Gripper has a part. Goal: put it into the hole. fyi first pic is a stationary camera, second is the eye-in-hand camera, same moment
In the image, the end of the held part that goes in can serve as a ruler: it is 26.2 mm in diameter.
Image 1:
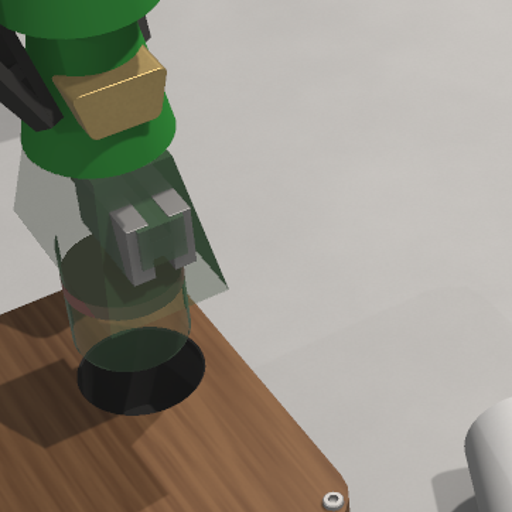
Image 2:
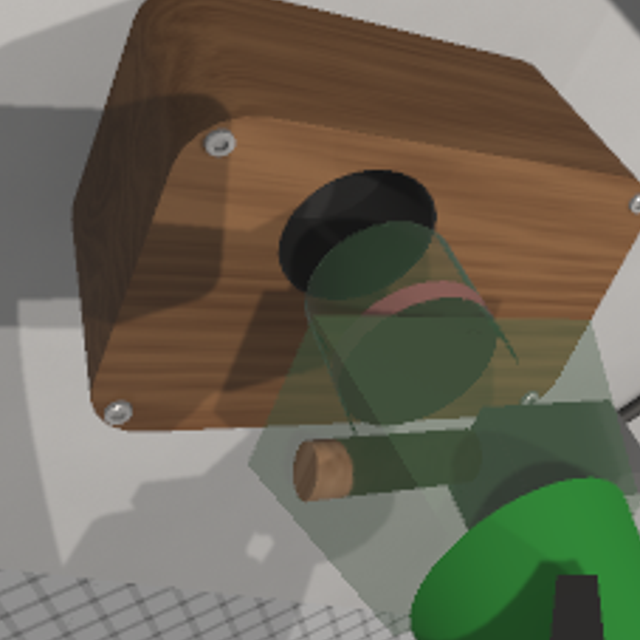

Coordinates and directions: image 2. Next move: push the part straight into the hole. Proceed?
Yes. It's lined up and straight, so slide it straight in.
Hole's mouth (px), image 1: (141, 370)
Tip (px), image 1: (132, 332)
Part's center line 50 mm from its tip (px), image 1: (102, 155)
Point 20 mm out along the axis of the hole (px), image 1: (129, 304)
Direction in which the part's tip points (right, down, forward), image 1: [-0.01, 0.72, 0.70]
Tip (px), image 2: (379, 280)
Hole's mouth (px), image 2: (360, 236)
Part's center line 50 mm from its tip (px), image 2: (503, 524)
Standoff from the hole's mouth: 11.8 mm
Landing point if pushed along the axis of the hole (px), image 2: (359, 238)
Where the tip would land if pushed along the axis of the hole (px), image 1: (139, 370)
